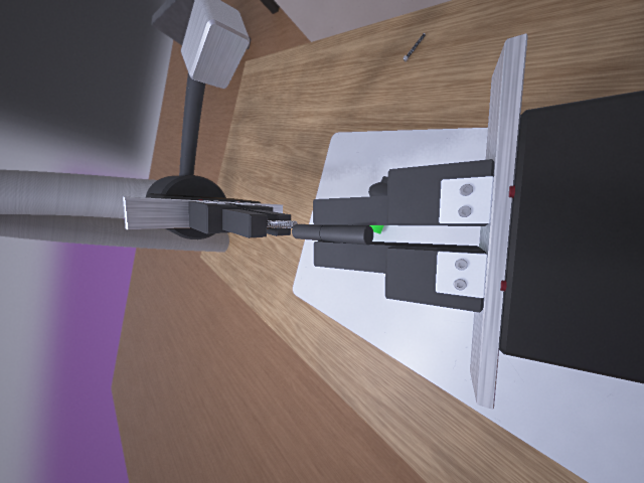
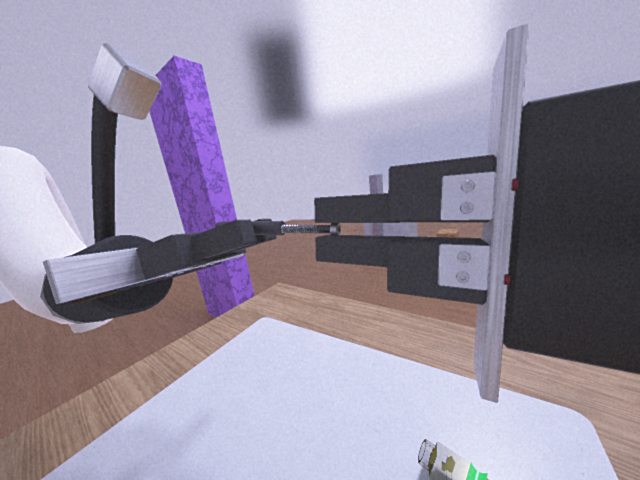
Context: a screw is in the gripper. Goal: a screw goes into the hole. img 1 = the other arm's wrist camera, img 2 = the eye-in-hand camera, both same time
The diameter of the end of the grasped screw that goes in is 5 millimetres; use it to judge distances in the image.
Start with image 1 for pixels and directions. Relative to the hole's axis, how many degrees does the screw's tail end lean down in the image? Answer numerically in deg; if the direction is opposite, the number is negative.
0
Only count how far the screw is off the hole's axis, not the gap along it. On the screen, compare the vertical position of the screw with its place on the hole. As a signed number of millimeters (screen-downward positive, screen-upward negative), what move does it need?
+4.1 mm
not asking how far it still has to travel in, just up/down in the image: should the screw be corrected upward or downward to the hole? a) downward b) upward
a
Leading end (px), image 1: x=295, y=224
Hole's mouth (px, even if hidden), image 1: x=297, y=231
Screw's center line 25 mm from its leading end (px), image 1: x=271, y=224
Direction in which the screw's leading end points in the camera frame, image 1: [0.74, 0.08, -0.66]
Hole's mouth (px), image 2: x=282, y=228
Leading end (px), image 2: x=282, y=229
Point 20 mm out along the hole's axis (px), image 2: x=311, y=228
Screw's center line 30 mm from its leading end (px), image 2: x=329, y=229
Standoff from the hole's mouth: 2.7 mm
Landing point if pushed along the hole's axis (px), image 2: x=278, y=229
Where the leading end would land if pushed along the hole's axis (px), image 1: x=297, y=224
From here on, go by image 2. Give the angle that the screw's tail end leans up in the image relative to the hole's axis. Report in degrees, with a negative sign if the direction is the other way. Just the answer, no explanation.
0
